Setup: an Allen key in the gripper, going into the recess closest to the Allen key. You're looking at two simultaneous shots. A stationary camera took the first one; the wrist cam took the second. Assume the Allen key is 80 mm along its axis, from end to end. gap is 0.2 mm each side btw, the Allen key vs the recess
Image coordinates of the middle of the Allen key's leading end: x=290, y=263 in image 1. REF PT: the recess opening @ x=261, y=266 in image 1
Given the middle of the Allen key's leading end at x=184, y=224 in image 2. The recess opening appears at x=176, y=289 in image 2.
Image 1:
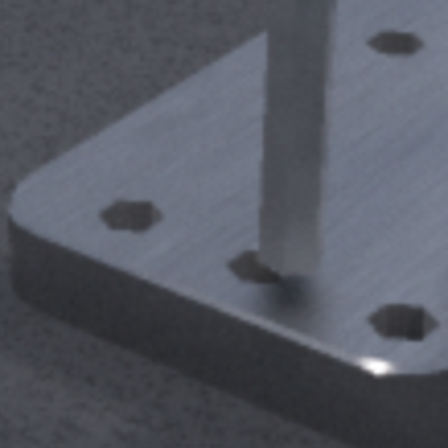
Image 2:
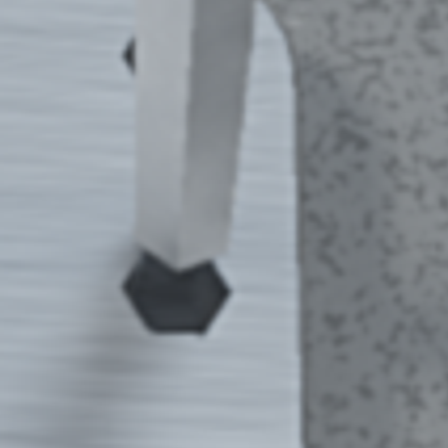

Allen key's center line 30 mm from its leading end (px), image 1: x=300, y=45
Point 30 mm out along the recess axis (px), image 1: x=259, y=60
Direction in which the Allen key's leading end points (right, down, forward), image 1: [-0.01, 0.98, 0.21]
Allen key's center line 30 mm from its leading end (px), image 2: x=196, y=33
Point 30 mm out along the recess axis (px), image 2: x=237, y=106
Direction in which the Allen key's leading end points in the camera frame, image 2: [0.00, 0.27, 0.96]
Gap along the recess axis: 2.4 mm
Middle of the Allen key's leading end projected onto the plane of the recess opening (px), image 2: x=180, y=237
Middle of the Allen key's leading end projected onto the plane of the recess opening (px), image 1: x=290, y=279
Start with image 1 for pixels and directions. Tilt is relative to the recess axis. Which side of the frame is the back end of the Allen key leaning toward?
Right
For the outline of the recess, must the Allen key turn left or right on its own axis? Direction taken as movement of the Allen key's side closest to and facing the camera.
Left
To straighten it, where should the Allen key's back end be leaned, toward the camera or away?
It should be leaned toward the camera.
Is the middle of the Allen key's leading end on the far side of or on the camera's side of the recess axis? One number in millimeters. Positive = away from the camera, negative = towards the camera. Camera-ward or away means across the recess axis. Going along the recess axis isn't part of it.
-3.0
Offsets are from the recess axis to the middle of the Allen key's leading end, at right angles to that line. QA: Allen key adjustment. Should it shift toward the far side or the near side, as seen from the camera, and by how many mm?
Far side, 3.0 mm
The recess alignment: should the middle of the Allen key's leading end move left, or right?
Left
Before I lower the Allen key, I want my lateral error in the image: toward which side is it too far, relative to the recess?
The right.
